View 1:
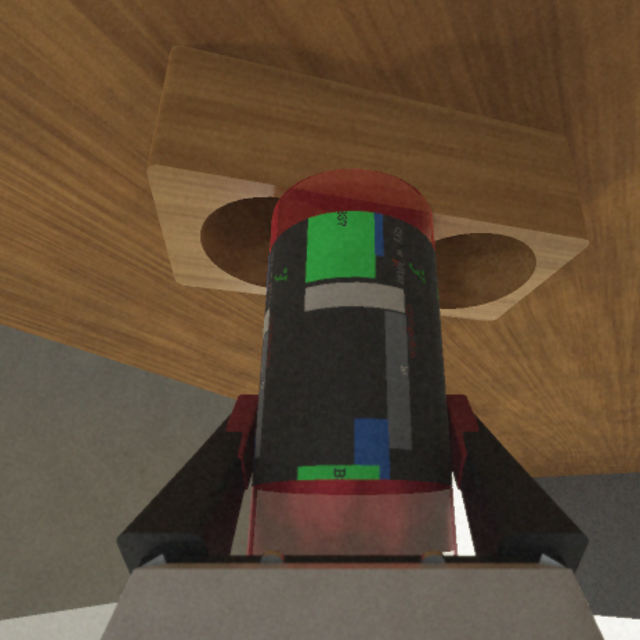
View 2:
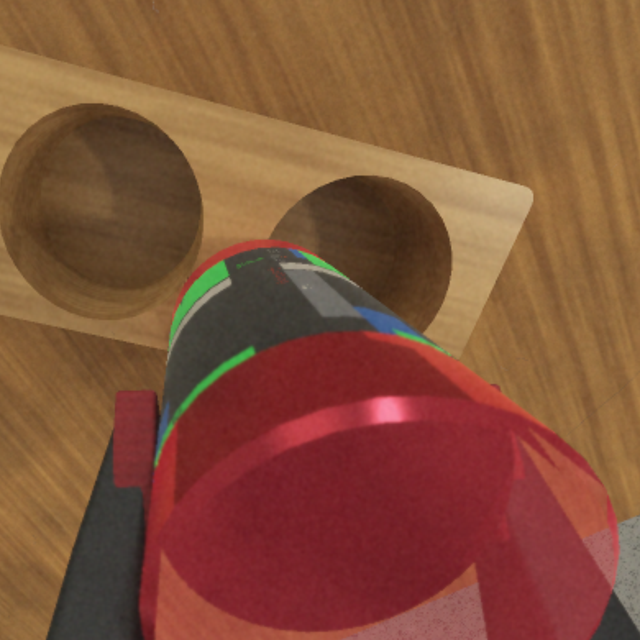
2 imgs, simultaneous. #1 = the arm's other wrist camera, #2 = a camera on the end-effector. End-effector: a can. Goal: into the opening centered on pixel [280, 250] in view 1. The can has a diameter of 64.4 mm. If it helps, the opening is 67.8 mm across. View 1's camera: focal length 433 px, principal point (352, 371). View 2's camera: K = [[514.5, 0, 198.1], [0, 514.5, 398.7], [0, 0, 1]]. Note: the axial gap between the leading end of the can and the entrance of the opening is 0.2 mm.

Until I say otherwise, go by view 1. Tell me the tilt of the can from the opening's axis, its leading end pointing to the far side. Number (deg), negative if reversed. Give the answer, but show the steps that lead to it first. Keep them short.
If it were straight, the can would be seen about 52° from end-on
It's seen about 52° from end-on
Its rear end leans 52 - 52 = 0°
Answer: 0
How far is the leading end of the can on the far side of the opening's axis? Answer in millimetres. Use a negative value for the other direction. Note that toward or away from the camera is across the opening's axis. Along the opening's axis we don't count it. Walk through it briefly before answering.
View 1: leading end at (352, 225), opening at (280, 250)
View 2: leading end at (259, 330), opening at (353, 280)
Let g be the gap along the axis, d the offset away from view 1's camera, and s the offset to the right in view 1
s ≈ 30.3 mm
In view 1 it looks -13.1 mm out along the axis: 0.82 g + 0.56 d - 0.05 s = -13.1
In view 2 it looks 32.6 mm across the axis (down is positive): -0.88 d + 0.48 s = 32.6
Solving: g = -0.1 mm, d = -20.5 mm
Answer: -20.5
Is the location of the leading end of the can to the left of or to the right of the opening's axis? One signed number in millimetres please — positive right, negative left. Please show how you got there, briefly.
Leading end at (352, 225), opening at (280, 250)
Gap along the axis ≈ 0.2 mm
Pushed straight in, it lands at (352, 225)
Its miss has a component of 71.3 px right
Scale that way ≈ 2.36 px/mm
Offset = 71.3 / 2.36 = 30.2 mm
Answer: 30.2
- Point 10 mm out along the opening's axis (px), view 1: (278, 270)
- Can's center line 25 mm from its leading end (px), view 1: (352, 279)
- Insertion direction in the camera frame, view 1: [0.00, -0.94, 0.33]
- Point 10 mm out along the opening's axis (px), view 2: (362, 287)
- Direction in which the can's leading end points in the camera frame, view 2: [-0.01, -0.42, 0.91]
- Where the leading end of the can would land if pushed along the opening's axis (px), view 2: (259, 330)
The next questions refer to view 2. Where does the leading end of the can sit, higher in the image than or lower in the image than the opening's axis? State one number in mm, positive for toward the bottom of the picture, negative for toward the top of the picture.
17.8
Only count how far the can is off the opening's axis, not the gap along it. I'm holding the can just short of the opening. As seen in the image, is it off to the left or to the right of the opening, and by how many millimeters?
To the left, 32.0 mm
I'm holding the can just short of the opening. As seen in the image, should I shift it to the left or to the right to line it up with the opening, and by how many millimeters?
To the right, 32.0 mm
